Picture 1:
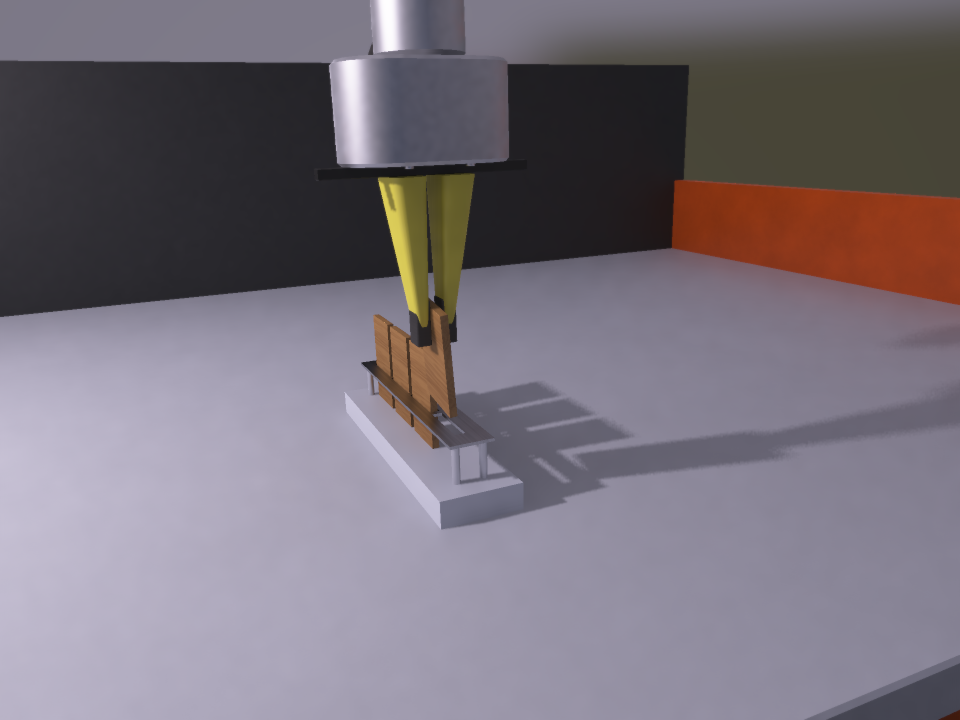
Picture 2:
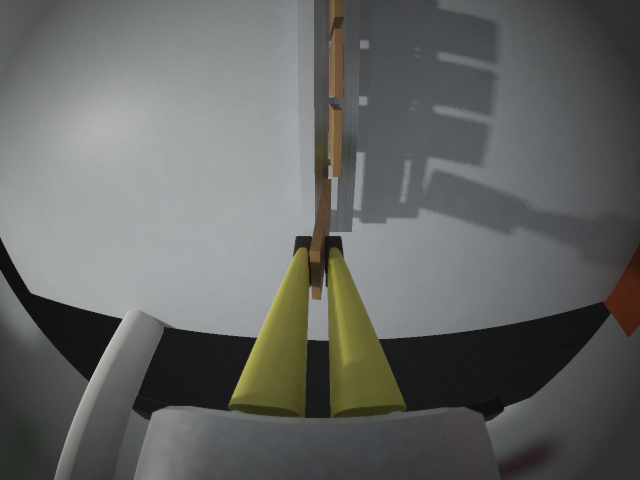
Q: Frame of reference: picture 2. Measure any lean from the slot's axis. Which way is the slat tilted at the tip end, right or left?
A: Right

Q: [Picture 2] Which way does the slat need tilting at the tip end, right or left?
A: Left

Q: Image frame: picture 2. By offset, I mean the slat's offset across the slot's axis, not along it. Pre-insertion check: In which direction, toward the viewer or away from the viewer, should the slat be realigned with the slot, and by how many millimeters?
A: Toward the viewer, 2 mm

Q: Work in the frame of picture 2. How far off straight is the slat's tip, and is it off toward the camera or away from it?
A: 8°, toward the camera

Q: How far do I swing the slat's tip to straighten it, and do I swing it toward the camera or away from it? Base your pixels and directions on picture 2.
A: 8°, away from the camera

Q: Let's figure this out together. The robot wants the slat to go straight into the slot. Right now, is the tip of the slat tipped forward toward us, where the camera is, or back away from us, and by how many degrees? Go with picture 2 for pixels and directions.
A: Forward toward us, 8 degrees.

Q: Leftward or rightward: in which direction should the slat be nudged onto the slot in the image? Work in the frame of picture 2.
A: Rightward
